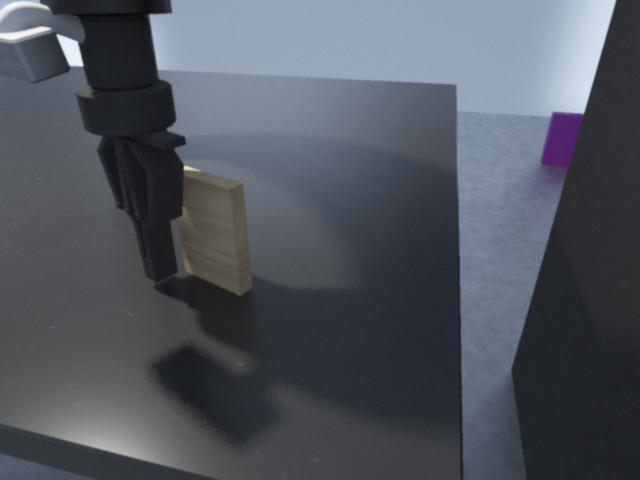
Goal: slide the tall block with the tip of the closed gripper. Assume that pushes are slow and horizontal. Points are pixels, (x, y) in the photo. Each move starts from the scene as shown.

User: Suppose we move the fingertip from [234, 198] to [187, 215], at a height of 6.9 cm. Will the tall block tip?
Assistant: Yes.

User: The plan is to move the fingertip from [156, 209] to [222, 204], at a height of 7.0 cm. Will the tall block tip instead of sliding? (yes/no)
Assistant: yes
